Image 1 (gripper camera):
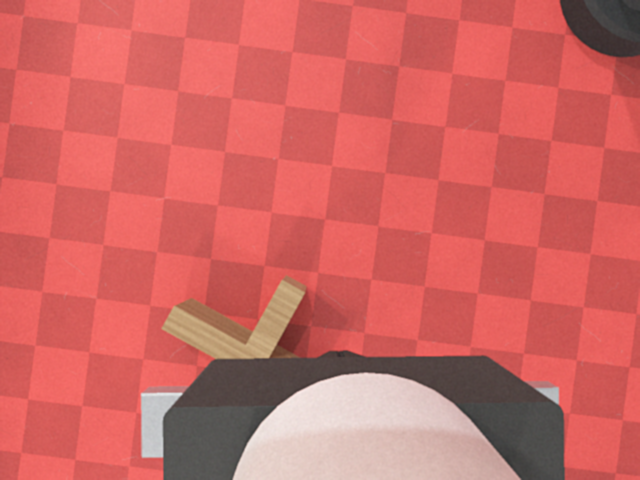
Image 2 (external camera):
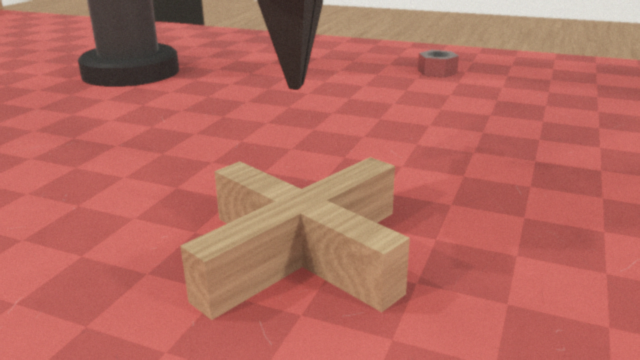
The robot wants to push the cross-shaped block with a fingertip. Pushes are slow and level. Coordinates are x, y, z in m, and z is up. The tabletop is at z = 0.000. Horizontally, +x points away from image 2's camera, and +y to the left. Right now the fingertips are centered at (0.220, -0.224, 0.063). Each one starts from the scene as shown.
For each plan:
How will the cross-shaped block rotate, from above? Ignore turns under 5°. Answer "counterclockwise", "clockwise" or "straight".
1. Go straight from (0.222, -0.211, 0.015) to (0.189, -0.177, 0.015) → counterclockwise
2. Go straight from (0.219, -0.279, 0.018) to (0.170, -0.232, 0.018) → straight
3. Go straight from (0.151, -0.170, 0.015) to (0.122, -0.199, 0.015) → counterclockwise
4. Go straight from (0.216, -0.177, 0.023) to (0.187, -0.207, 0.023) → straight
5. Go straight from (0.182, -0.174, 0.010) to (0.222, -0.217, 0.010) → clockwise
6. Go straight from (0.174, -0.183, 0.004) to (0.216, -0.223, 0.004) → clockwise
